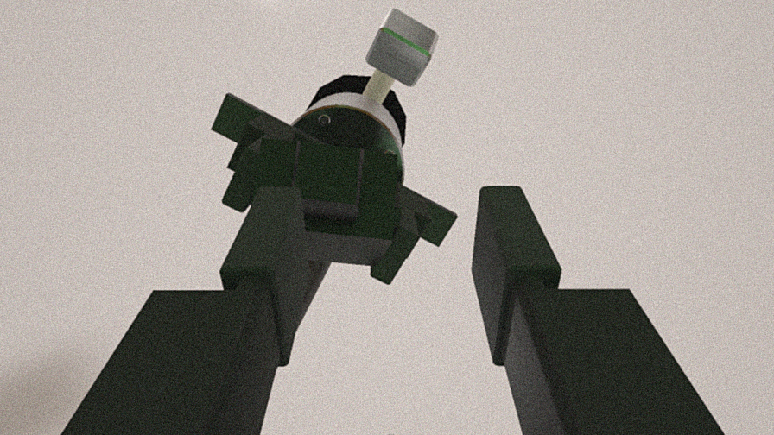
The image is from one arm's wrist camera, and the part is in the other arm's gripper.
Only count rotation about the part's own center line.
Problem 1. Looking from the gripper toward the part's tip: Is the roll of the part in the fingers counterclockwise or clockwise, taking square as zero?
clockwise
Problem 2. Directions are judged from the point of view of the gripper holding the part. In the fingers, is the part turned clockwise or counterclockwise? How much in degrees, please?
clockwise, 19 deg
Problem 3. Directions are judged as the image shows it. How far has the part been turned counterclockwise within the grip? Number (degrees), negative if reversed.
19
